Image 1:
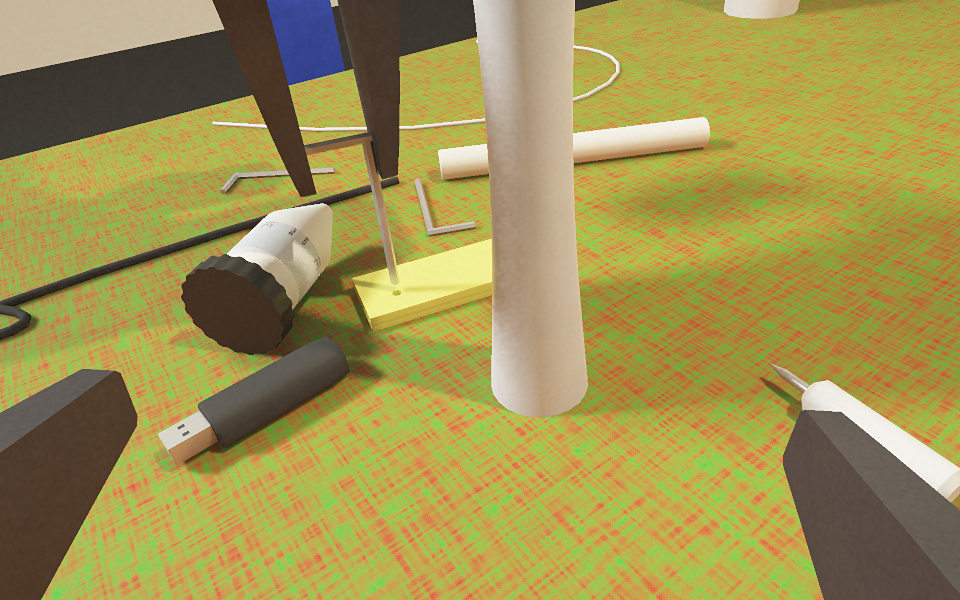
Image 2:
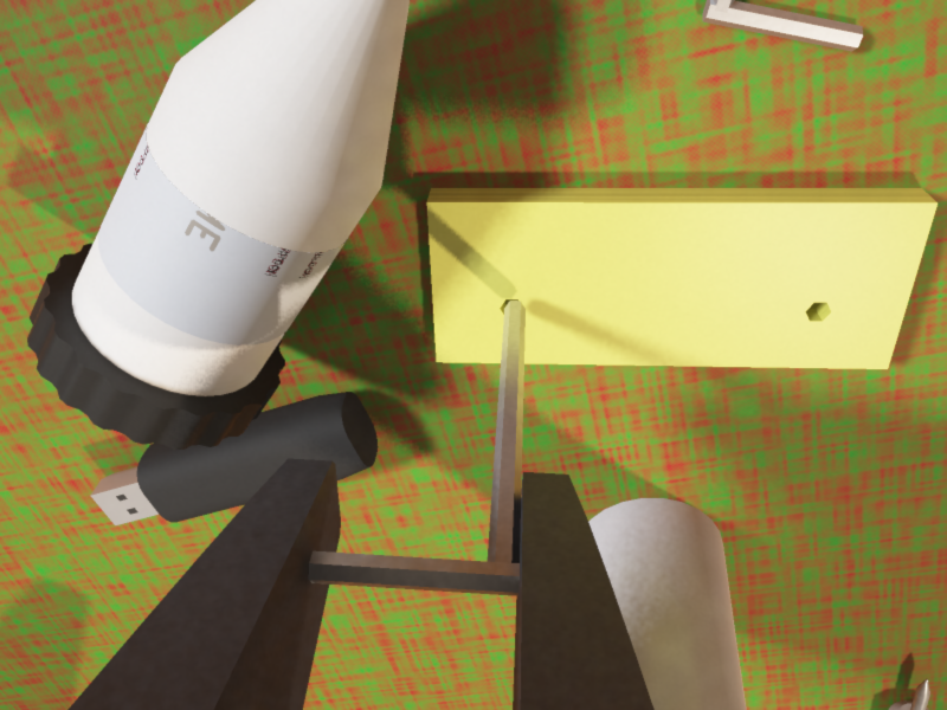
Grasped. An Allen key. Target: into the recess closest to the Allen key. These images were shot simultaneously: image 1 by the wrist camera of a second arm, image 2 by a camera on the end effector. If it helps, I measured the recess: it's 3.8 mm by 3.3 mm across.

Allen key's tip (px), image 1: [395, 282]
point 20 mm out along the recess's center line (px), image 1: [386, 244]
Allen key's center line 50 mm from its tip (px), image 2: [503, 553]
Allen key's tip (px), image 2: [515, 308]
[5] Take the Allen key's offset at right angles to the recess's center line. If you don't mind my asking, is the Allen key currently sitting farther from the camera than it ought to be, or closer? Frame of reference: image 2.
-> closer
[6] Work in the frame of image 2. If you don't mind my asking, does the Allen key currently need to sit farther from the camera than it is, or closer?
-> farther
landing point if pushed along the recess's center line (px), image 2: [515, 298]
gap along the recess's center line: 3.0 mm
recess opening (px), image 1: [396, 292]
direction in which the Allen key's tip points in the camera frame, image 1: [0.08, 0.80, 0.59]
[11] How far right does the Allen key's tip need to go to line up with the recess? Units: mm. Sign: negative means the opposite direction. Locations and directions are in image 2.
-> -0.5
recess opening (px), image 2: [512, 308]
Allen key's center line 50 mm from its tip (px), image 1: [368, 148]
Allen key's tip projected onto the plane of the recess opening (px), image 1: [396, 289]
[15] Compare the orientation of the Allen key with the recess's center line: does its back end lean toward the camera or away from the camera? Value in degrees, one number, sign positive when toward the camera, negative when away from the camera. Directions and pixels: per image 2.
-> +0.2
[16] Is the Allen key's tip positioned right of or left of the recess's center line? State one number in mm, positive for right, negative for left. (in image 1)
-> +0.2
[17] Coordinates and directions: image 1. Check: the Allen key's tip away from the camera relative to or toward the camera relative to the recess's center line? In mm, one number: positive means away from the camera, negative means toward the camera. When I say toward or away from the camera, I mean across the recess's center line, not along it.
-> +1.9
